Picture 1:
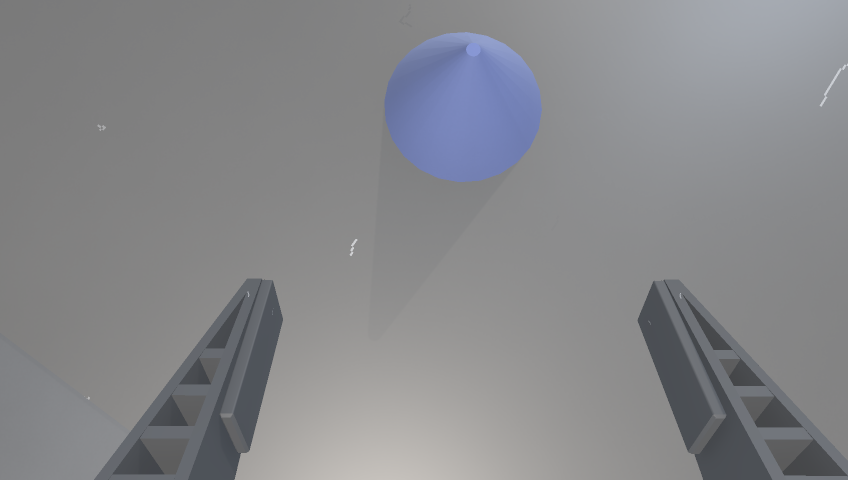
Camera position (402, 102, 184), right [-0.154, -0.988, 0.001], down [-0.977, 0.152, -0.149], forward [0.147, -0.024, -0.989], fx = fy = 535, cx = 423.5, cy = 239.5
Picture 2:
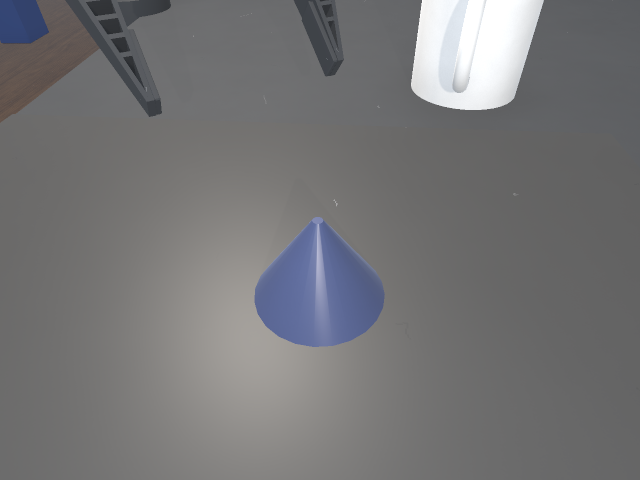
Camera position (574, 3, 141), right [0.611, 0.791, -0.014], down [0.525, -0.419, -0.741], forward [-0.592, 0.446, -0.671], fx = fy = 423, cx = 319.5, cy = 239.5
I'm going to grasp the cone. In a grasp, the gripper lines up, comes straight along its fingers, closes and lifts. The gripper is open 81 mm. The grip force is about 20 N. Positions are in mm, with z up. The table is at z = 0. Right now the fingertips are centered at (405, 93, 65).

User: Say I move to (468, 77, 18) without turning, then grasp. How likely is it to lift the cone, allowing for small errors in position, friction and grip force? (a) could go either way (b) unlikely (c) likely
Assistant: b

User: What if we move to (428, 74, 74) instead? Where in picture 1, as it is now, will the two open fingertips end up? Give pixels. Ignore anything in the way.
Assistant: (341, 175) and (725, 176)

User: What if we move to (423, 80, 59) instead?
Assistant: (330, 216) and (672, 217)

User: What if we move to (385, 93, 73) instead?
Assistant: (278, 396) and (682, 397)

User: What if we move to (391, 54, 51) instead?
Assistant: (458, 335) and (789, 336)

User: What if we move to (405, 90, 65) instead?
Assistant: (291, 297) and (657, 298)

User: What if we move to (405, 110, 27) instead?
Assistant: (254, 313) and (533, 314)
